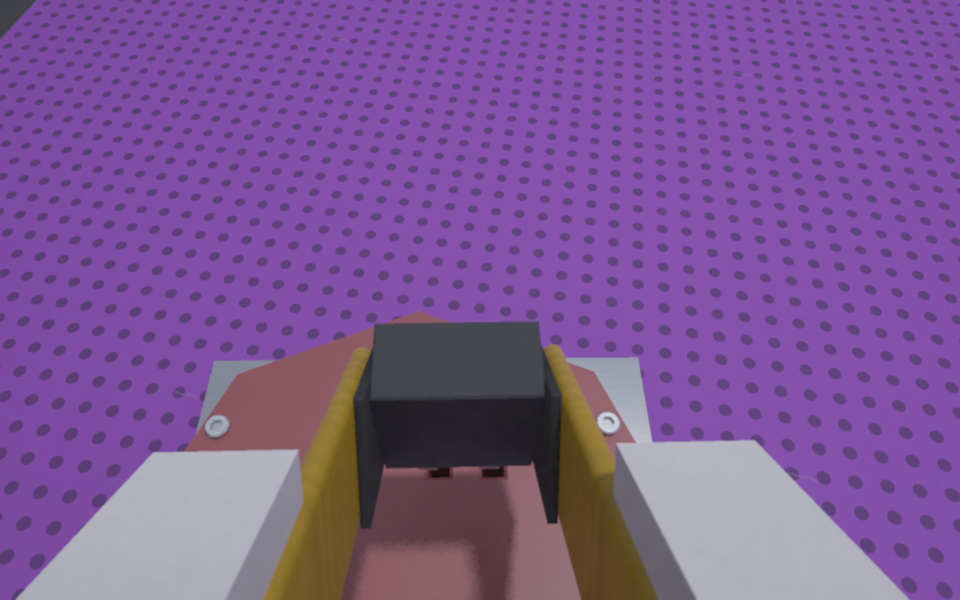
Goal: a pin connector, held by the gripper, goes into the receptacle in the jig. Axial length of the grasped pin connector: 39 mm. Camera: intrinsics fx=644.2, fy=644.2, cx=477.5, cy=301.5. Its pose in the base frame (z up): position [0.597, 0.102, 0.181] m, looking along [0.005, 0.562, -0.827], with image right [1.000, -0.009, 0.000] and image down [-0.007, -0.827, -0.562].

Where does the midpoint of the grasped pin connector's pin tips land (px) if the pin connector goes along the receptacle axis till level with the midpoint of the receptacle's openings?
(460, 489)
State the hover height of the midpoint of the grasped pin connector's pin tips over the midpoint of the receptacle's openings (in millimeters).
17.3 mm
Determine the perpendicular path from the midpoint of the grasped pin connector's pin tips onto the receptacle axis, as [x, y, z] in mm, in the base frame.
[1.1, 5.3, 0.0]
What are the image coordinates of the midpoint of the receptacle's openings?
(465, 465)
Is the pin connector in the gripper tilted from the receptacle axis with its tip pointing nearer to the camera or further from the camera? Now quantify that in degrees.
nearer, 2 degrees
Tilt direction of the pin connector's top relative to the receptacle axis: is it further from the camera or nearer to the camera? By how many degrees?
further, 2 degrees
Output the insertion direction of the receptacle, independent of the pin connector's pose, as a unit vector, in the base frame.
[0.00, 0.00, -1.00]
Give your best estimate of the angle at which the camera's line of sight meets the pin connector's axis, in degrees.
22 degrees
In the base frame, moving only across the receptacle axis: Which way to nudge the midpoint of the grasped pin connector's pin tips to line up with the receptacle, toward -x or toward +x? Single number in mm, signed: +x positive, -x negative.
1.1
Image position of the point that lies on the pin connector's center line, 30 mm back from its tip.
(457, 386)
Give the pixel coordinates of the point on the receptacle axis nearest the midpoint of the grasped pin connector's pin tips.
(464, 434)
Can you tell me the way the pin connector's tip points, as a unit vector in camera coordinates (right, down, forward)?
[-0.02, 0.59, 0.81]
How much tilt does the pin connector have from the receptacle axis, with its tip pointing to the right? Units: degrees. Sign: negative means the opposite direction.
-1
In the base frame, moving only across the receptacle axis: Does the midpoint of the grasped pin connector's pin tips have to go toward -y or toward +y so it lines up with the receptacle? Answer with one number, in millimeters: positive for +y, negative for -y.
5.3
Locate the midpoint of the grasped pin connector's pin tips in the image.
(458, 460)
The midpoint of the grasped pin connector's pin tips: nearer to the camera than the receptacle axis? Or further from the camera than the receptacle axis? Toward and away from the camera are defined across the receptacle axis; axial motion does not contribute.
nearer
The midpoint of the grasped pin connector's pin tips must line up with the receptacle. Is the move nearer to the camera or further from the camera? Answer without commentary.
further
